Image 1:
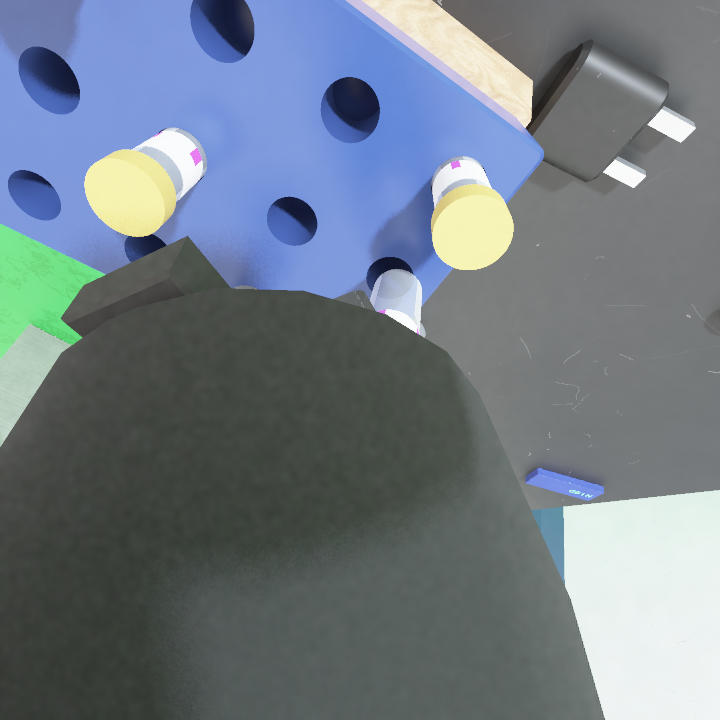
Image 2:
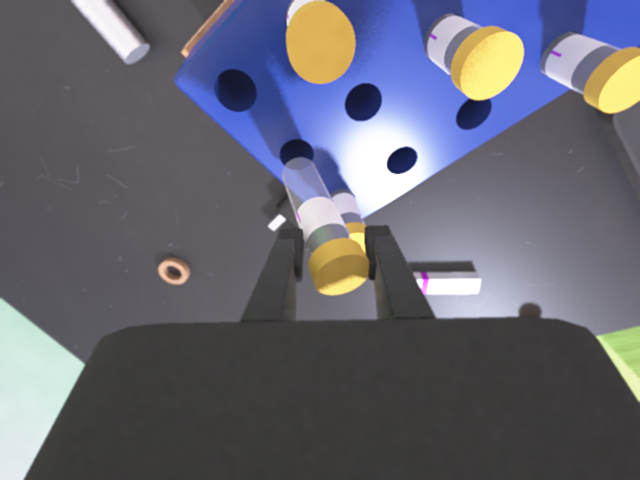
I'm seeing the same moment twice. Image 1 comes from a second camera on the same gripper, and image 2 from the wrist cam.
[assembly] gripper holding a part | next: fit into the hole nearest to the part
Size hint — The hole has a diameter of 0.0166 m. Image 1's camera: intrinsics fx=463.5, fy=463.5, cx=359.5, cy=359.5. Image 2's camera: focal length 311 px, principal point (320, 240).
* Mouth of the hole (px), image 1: (389, 278)
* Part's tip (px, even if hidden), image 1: (397, 291)
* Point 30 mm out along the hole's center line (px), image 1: (387, 328)
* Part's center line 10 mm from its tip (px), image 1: (395, 303)
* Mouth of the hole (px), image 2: (296, 155)
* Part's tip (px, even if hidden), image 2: (298, 172)
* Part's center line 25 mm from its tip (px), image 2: (312, 204)
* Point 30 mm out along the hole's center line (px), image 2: (302, 192)
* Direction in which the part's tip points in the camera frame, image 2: [-0.27, -0.67, 0.69]
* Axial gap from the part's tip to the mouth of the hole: 10.2 mm
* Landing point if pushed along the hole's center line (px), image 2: (297, 160)
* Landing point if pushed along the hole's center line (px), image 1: (398, 276)

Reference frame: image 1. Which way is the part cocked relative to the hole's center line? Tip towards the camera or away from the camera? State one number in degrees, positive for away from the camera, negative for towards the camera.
8

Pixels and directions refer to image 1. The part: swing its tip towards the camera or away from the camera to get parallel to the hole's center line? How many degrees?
8° towards

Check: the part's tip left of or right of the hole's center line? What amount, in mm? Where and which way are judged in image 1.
2.8 mm right

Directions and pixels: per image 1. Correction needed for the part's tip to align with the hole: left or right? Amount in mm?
2.8 mm left

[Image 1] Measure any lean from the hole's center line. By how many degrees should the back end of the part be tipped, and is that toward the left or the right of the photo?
4°, toward the right.

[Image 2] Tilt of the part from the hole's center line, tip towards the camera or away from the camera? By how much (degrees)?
0°
